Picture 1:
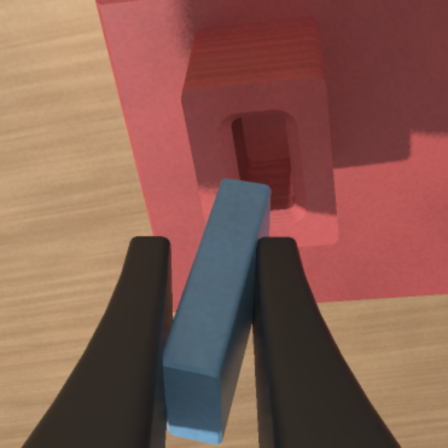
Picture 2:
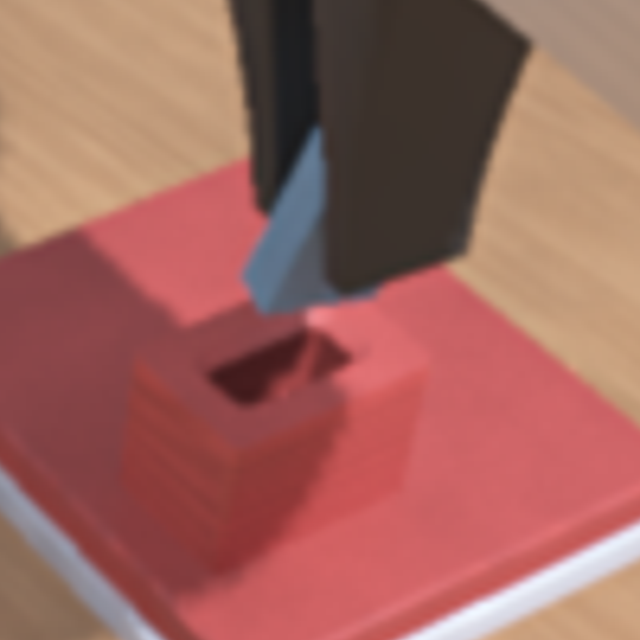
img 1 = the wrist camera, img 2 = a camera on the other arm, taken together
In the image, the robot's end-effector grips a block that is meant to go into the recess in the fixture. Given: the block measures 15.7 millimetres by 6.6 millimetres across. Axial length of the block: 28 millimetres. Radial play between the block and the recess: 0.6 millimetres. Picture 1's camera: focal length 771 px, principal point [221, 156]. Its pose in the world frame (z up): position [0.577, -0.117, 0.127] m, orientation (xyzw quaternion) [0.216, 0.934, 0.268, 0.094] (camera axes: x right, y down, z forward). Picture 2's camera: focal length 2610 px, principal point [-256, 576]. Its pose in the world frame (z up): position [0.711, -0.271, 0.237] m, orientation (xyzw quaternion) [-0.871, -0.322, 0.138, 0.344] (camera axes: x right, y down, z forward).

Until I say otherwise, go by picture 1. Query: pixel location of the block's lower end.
[246, 220]

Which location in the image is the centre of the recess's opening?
[263, 171]

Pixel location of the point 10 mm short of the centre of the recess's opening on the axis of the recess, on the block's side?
[262, 212]

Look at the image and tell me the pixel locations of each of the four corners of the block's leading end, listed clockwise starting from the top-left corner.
[224, 177], [268, 184], [266, 259], [226, 252]

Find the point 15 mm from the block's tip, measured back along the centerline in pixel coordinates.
[219, 310]

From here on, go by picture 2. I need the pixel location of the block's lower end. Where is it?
[306, 289]

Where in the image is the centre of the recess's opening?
[282, 355]

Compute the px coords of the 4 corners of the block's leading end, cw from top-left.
[240, 278], [349, 263], [372, 300], [263, 315]

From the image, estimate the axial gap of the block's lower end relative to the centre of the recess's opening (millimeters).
11.7 mm

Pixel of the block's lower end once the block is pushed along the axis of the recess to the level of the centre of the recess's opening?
[292, 366]

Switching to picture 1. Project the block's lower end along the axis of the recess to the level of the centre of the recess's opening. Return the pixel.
[248, 171]

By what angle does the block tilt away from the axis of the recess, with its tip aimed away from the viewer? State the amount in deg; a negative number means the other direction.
-11

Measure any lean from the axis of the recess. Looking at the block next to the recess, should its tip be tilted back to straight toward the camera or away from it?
Its tip should be tilted back away from the camera.

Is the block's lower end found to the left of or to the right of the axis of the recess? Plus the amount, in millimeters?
Left, 2.2 mm

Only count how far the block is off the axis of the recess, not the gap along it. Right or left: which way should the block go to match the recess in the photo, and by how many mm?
Right, 2.2 mm

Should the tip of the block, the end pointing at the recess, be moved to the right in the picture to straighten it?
No

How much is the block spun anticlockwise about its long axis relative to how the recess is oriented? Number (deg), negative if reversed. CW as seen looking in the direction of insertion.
-9

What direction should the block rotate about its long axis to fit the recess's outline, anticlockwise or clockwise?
Anticlockwise
